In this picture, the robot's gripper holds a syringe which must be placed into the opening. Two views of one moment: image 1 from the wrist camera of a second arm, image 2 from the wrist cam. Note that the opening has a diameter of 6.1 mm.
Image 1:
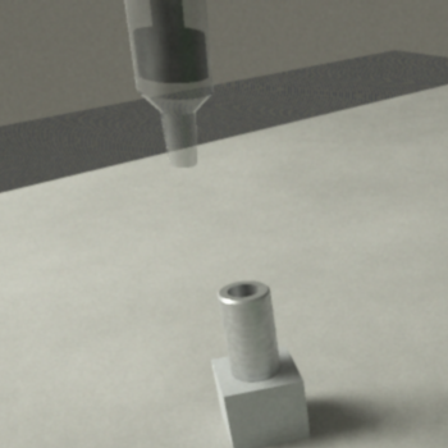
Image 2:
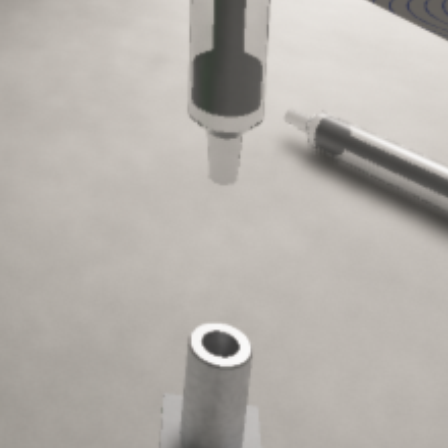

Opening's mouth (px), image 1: [243, 290]
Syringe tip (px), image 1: [183, 163]
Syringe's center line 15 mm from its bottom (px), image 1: [172, 65]
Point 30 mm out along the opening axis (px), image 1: [216, 123]
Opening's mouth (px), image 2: [220, 343]
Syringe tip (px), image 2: [223, 176]
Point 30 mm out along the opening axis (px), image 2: [238, 168]
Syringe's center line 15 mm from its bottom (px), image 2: [226, 91]
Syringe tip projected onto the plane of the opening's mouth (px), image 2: [209, 313]
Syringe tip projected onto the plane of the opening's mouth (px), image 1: [209, 299]
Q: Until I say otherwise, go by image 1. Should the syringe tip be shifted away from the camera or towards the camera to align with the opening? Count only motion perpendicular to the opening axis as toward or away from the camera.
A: Away
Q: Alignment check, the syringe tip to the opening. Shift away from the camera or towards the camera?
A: Away
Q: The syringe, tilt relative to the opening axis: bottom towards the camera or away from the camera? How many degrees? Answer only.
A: 3° away
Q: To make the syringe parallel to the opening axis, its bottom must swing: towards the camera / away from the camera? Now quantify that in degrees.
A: 3° towards
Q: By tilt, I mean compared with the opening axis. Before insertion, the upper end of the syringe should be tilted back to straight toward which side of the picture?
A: Left
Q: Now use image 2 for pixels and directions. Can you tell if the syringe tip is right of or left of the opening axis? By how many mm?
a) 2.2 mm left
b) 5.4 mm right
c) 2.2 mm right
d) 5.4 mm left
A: a
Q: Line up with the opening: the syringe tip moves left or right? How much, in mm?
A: 2.2 mm right
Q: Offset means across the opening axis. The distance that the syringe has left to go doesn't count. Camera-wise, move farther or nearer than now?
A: Nearer
